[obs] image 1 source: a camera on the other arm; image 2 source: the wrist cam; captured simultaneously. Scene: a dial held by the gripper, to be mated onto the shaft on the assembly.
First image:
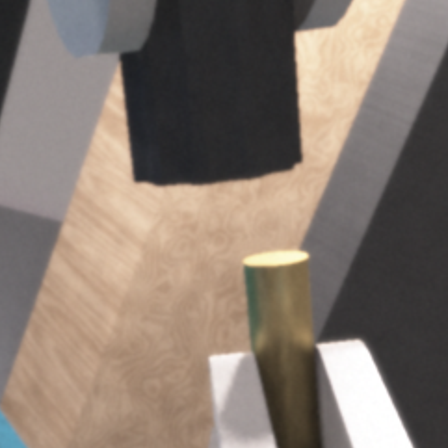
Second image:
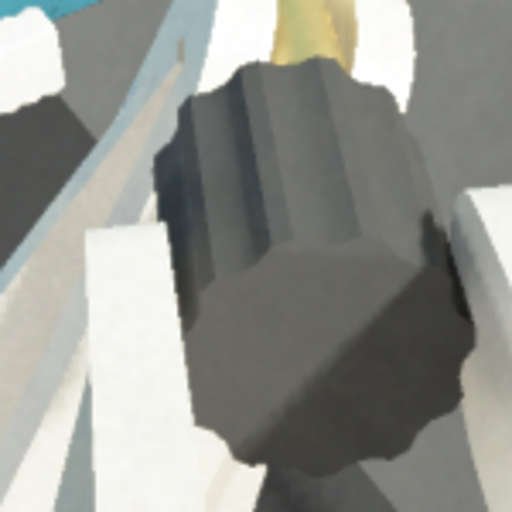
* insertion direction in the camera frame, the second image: [-0.03, -0.55, 0.83]
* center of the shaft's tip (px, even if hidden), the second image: x=323, y=154
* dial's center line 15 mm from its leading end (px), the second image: x=312, y=302
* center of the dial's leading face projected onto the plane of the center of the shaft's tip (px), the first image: x=225, y=259
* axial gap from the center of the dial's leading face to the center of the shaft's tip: 9.5 mm
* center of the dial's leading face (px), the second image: x=285, y=171
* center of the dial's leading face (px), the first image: x=217, y=170
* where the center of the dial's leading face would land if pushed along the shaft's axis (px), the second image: x=269, y=105

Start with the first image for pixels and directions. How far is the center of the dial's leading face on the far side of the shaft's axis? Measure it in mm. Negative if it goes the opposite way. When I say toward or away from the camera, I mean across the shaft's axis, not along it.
2.3

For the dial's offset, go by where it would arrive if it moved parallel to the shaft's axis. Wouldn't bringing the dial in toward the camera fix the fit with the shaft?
Yes
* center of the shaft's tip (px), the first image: x=275, y=258

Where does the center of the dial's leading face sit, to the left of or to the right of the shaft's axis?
left

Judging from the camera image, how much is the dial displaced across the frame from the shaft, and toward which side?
5.3 mm toward the left
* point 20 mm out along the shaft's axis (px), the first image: x=259, y=60

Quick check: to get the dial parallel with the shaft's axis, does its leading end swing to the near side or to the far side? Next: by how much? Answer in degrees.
2.5 degrees to the near side
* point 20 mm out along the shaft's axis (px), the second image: x=365, y=307
